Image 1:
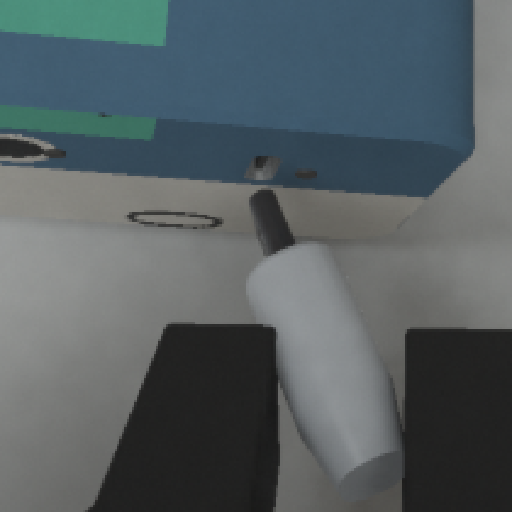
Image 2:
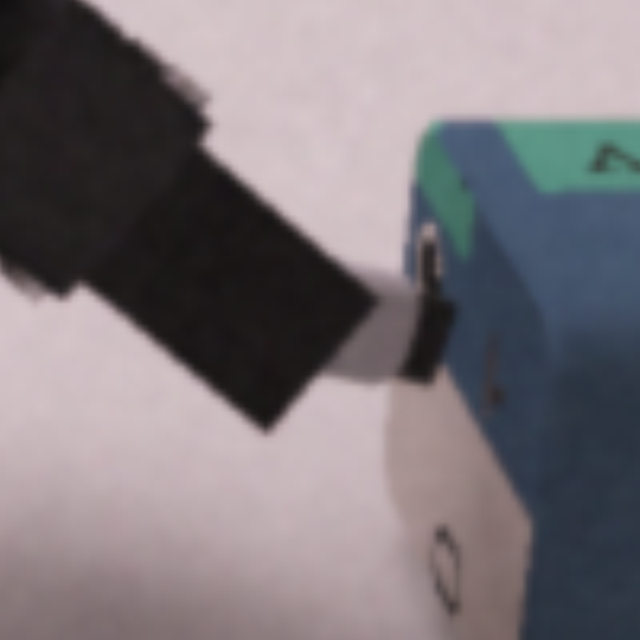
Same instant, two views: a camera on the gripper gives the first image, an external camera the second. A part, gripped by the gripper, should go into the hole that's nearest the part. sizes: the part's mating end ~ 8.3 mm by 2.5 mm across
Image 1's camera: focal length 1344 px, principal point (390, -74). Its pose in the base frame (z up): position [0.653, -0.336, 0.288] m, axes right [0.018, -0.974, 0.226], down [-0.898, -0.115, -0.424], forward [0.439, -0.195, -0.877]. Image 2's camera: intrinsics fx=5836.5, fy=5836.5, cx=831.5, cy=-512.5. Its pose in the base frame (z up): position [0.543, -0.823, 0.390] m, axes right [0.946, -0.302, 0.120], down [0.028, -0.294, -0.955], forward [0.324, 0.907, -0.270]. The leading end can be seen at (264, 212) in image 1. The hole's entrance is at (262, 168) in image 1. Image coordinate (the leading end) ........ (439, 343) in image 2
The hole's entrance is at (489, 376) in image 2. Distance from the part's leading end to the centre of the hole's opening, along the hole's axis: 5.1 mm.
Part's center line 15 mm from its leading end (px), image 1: (324, 355)
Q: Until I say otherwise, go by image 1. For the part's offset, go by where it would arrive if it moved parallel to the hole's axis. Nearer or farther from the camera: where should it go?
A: farther
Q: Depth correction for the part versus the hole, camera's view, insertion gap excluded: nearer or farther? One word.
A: farther
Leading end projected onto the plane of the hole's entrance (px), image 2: (493, 342)
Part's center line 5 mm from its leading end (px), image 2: (400, 333)
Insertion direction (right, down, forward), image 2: [0.95, 0.03, 0.32]
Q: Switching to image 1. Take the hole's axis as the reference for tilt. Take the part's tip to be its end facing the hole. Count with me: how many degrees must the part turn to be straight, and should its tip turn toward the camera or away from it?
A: 20 degrees, toward the camera.
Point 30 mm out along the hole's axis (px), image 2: (168, 383)
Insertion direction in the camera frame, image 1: [0.02, -0.90, 0.44]
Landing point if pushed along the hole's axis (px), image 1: (268, 158)
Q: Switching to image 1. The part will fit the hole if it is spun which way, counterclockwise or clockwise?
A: clockwise
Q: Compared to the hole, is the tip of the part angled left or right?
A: Left.
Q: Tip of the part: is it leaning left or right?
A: Left.
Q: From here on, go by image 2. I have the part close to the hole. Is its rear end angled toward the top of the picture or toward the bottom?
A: Top
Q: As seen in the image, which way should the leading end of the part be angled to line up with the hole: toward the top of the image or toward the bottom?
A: top
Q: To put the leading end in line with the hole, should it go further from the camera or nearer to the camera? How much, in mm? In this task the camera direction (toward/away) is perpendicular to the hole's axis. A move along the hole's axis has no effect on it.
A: 1.5 mm further
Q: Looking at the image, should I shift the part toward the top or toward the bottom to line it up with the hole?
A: Shift it toward the bottom of the image.
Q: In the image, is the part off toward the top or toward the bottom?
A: Top
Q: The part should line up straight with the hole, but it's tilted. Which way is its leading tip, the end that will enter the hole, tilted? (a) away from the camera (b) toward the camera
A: a
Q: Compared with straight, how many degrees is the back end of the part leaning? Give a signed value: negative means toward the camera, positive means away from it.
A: -28°
